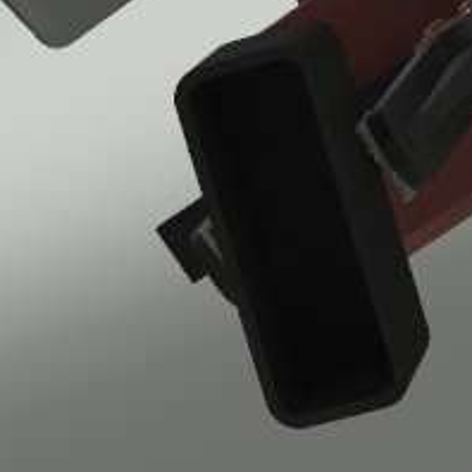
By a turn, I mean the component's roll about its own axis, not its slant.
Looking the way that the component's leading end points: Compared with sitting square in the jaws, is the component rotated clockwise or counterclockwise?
Counterclockwise

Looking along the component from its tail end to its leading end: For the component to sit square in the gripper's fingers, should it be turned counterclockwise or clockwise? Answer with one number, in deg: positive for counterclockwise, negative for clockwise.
-18.4

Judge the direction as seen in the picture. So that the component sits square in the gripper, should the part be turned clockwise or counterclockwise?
Counterclockwise

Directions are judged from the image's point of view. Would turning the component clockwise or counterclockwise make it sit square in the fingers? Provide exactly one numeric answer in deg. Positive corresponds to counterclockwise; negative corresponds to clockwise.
18.4
